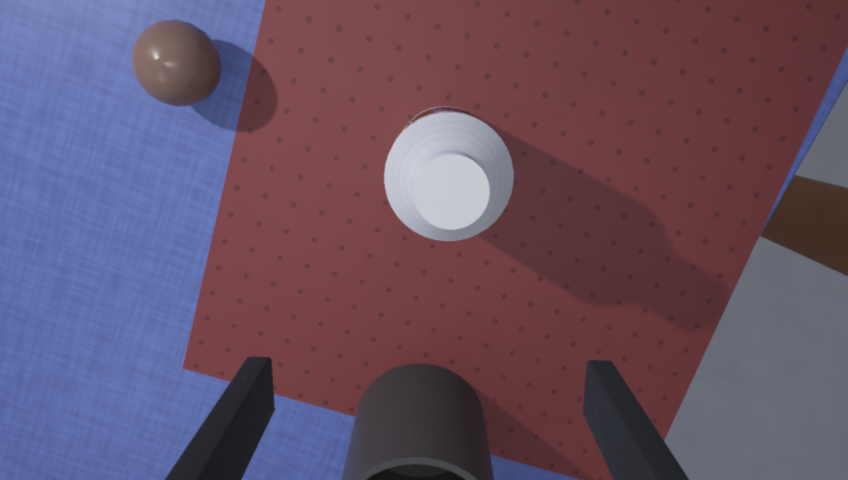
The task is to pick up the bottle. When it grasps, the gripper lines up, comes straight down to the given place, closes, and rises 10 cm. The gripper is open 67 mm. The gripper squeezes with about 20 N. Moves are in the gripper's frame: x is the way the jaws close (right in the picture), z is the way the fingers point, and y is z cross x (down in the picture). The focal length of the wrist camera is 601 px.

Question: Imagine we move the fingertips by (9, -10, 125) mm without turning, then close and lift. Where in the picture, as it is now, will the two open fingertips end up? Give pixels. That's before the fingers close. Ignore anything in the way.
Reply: (370, 216) and (532, 218)

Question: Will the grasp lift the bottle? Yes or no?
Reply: No

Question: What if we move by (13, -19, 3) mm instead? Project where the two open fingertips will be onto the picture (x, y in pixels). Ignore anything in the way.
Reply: (333, 295) and (647, 298)

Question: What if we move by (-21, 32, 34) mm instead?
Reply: (239, 426) and (473, 429)
